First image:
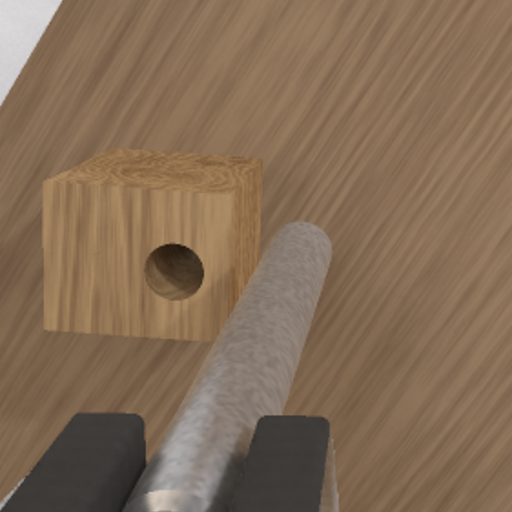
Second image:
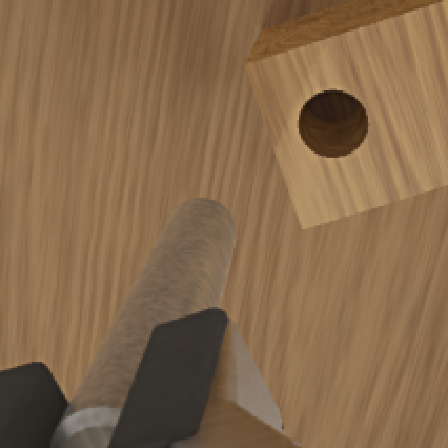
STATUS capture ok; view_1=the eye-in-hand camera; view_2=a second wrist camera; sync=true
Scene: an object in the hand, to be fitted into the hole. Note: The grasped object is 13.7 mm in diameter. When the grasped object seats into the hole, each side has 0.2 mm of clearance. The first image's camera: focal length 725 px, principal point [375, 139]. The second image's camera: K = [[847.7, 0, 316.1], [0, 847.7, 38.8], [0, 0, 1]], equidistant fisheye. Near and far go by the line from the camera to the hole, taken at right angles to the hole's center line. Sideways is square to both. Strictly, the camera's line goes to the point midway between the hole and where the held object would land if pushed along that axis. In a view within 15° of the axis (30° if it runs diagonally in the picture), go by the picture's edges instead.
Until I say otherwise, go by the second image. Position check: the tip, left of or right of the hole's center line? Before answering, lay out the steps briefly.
Tip at [202, 229], hole at [333, 124]
Gap along the axis ≈ 7.7 mm
Pushed straight in, it lands at [208, 214]
Its miss has a component of 105.0 px left
Scale that way ≈ 4.98 px/mm
Offset = 105.0 / 4.98 = 21.1 mm
Answer: Left
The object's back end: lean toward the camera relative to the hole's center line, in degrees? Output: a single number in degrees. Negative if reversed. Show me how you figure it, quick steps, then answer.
If it were straight, the object would be seen about 24° from end-on
It's seen about 19° from end-on
Its back end leans 24 - 19 = 5° toward the camera, so its tip points away from the camera
Answer: 5
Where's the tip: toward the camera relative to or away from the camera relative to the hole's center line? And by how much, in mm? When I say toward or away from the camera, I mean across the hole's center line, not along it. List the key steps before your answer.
The second image: tip at [202, 229], hole at [333, 124]
The first image: tip at [302, 248], hole at [174, 272]
Let g be the gap along the axis, d the offset away from the second image's camera, and s the offset to the right in the second image
s ≈ -21.1 mm
In the second image it looks 20.0 mm out along the axis: 0.26 g + 0.94 d + 0.23 s = 20.0
In the first image it looks -20.6 mm out along the axis: 0.43 g - 0.9 d + 0.09 s = -20.6
Solving: g = 7.5 mm, d = 24.4 mm
Answer: Away, 24.4 mm
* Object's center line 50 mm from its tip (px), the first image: [249, 371]
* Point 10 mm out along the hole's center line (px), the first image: [161, 287]
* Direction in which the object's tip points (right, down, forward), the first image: [0.07, -0.24, 0.97]
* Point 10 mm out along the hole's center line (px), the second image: [333, 138]
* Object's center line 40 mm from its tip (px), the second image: [173, 306]
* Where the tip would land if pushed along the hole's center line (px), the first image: [306, 238]
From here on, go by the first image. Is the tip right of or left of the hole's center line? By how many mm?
Right, 22.1 mm
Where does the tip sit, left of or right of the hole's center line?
Right
